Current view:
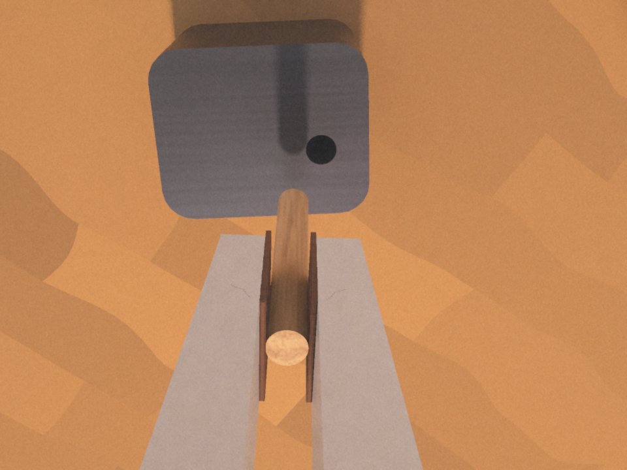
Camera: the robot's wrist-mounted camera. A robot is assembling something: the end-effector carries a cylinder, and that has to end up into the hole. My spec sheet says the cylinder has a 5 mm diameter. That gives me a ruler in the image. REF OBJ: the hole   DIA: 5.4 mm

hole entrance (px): (321, 149)
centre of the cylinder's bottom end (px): (293, 202)
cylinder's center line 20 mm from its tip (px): (290, 259)
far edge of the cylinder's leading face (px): (293, 216)
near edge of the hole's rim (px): (320, 134)
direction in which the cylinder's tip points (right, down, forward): [-0.01, -0.45, 0.89]
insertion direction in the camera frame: [-0.02, -0.40, 0.92]
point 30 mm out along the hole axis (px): (326, 214)
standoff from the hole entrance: 8.2 mm
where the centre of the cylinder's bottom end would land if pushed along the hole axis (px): (293, 185)
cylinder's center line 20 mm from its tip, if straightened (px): (291, 253)
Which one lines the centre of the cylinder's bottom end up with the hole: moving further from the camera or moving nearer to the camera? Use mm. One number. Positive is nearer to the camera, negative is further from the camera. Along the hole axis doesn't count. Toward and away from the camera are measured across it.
+6.5
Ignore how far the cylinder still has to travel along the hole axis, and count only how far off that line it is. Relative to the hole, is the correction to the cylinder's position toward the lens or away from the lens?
Toward the lens
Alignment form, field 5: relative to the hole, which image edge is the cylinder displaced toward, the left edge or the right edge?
Left edge
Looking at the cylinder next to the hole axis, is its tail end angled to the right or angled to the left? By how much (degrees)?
1° left
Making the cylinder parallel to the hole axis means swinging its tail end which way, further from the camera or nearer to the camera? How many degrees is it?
3° nearer
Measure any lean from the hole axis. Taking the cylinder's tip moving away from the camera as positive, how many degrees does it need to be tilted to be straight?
3°
